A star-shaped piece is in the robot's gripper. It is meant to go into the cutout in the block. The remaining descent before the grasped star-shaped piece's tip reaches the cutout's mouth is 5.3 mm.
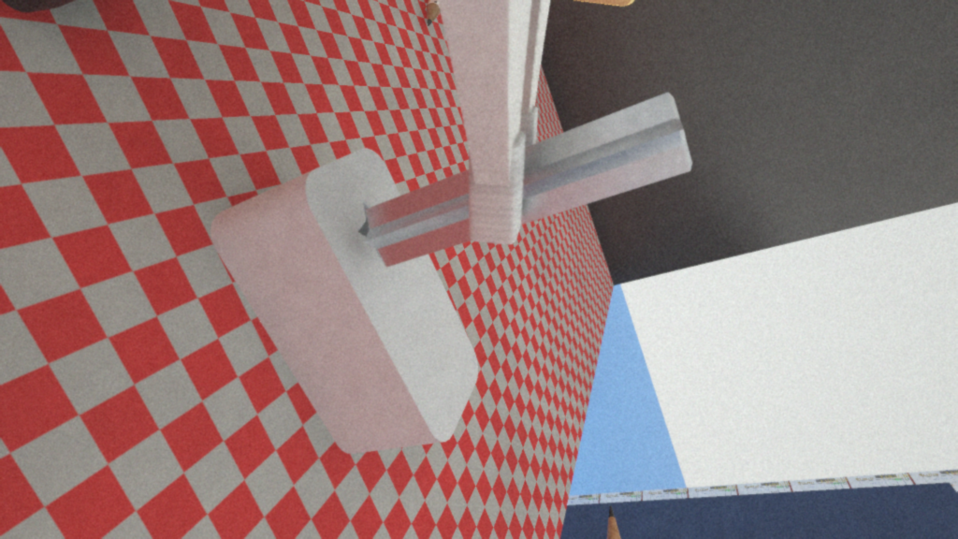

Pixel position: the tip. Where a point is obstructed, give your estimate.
[379, 237]
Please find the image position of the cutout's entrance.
[378, 229]
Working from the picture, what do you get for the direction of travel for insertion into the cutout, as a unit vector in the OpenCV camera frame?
[-0.88, 0.25, 0.41]
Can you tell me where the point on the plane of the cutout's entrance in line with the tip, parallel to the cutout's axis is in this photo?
[361, 243]
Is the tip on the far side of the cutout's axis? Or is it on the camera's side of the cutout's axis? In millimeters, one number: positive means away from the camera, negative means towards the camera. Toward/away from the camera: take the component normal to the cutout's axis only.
-8.8
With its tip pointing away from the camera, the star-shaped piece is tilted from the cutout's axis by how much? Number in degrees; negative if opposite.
0
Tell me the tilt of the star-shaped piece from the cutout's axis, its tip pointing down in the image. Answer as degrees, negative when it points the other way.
0
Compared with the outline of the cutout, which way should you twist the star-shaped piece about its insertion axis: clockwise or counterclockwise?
Twist it clockwise.
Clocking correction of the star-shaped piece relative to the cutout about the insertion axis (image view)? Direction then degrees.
CW 5 deg
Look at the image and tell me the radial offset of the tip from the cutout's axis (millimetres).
9.0 mm
